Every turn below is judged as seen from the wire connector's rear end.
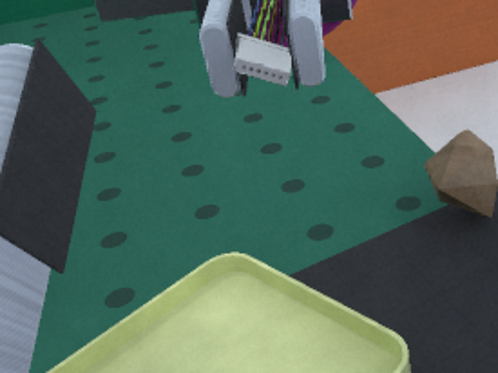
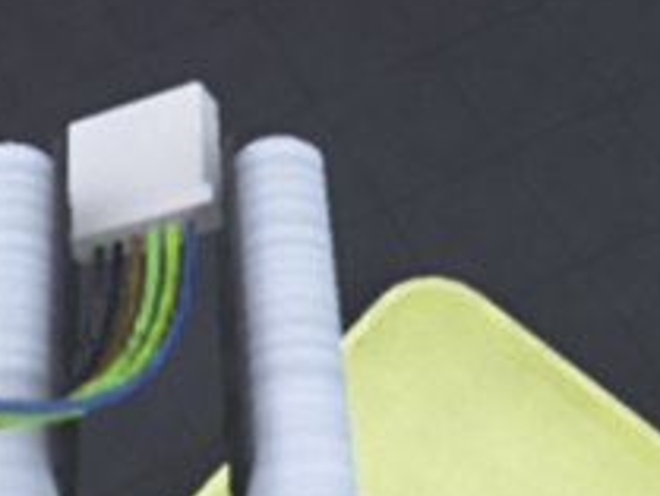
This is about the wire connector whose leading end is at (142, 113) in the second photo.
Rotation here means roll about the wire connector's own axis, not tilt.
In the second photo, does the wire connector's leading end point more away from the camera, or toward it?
Away

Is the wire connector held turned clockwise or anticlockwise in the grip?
Anticlockwise
